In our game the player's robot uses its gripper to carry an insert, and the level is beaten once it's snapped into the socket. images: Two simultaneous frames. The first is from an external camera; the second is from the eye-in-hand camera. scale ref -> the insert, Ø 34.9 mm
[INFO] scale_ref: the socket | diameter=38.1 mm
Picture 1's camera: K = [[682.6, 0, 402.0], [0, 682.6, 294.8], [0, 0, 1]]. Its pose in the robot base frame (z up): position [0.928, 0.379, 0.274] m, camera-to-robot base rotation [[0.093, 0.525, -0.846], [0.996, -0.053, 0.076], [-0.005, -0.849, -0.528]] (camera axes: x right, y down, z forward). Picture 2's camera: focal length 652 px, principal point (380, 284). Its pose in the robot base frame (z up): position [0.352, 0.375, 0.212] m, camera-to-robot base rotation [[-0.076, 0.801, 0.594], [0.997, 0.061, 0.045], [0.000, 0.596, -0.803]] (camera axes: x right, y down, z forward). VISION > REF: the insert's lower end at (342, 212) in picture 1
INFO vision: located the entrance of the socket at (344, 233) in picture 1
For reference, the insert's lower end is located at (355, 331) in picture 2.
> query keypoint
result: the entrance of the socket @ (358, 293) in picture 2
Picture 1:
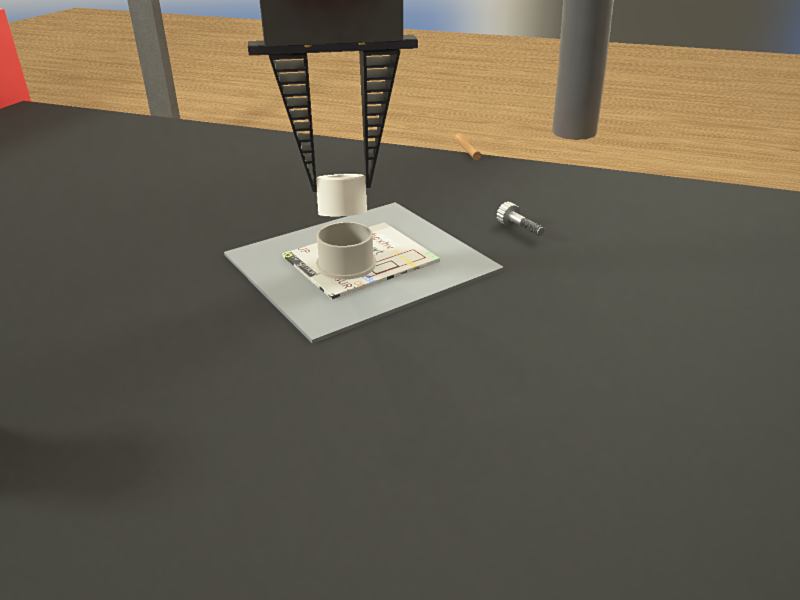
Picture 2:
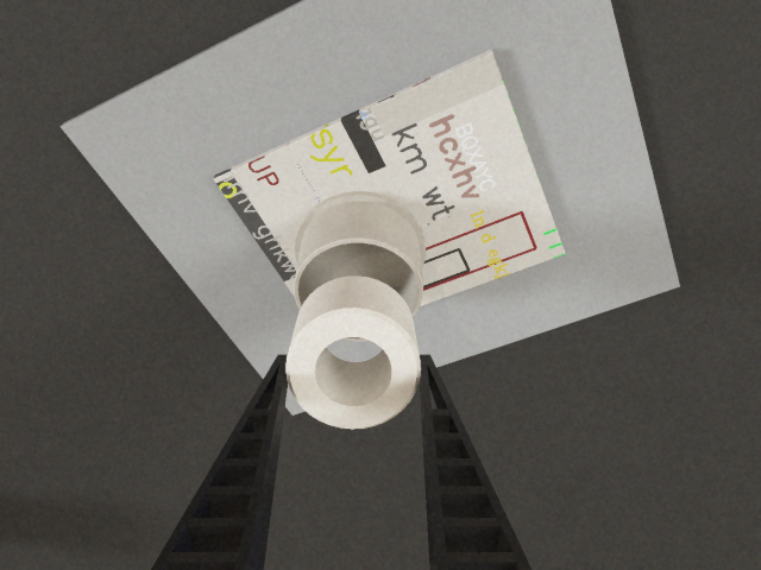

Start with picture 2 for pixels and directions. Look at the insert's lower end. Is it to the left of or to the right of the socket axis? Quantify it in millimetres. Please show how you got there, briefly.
Leading end at (355, 331), socket at (358, 293)
Gap along the axis ≈ 17.5 mm
Pushed straight in, it lands at (356, 295)
Its miss has a component of 1.6 px to the left
Scale that way ≈ 3.17 px/mm
Offset = 1.6 / 3.17 = 0.5 mm
Answer: 0.5 mm left
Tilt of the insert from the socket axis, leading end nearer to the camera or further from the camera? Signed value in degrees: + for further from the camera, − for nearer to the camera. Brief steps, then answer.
If it were straight, the insert would be seen about 41° from end-on
It's seen about 24° from end-on
Its back end leans 41 - 24 = 17° nearer to the camera, so its leading end points further from the camera
Answer: 17
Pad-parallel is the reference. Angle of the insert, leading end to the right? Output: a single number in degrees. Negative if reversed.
-1
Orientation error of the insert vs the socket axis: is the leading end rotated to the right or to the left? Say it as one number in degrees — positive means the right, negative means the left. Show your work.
Leading end at (355, 331)
20 mm back along its center line: (353, 361)
If it were straight, that would be at (352, 380)
The difference has a component of 0.2 px to the right
At about 3.73 px/mm, that's 0.2 / 3.73 = 0.1 mm
Its back end leans asin(0.1 / 20) = 0° that way
Answer: 0
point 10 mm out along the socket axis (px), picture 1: (344, 221)
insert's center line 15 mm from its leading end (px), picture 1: (341, 191)
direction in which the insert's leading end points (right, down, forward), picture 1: [0.04, 0.97, 0.25]
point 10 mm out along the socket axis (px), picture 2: (357, 313)
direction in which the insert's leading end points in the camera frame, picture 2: [-0.02, -0.33, 0.94]
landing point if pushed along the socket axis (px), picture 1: (344, 234)
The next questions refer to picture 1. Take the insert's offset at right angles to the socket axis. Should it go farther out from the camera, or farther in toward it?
Farther out from the camera, 1.0 mm.
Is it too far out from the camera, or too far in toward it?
Too far in toward the camera, 1.0 mm.
